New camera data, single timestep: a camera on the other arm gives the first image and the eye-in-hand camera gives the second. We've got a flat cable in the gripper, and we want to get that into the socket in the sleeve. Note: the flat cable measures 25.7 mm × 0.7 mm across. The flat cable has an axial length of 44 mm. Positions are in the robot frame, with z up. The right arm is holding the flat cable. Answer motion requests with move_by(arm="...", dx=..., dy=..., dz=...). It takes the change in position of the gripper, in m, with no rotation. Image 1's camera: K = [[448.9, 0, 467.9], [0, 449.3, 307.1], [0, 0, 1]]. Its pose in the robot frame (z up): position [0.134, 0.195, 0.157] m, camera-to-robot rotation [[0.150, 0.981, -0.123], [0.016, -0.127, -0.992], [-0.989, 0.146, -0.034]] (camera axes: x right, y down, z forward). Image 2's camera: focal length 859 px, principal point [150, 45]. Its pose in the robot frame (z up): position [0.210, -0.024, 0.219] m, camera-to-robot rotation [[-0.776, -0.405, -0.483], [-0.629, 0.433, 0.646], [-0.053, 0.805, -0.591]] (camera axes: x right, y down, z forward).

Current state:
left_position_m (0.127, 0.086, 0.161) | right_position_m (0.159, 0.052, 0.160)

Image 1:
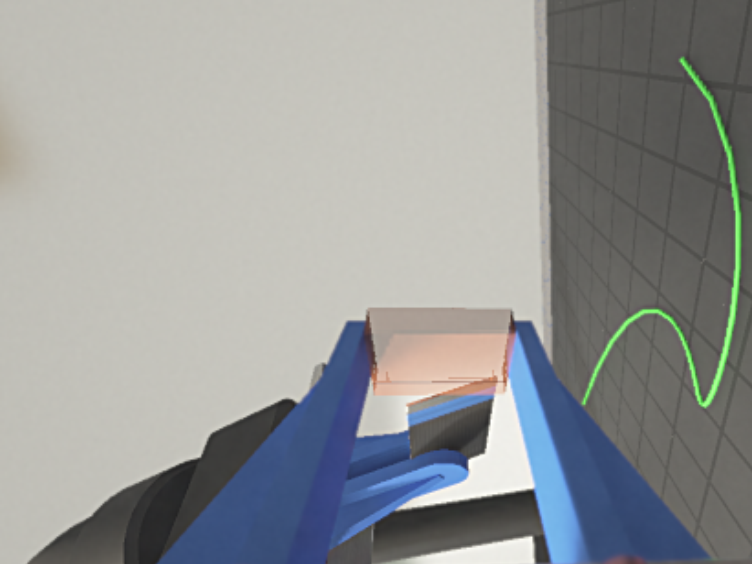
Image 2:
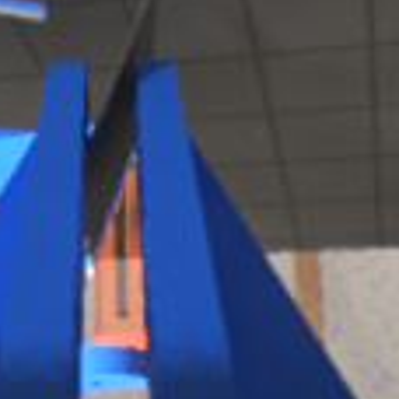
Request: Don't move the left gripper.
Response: move_by(arm="left", dx=0.000, dy=0.000, dz=0.000)
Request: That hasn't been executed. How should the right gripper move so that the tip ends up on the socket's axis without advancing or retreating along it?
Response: move_by(arm="right", dx=-0.001, dy=0.000, dz=0.003)
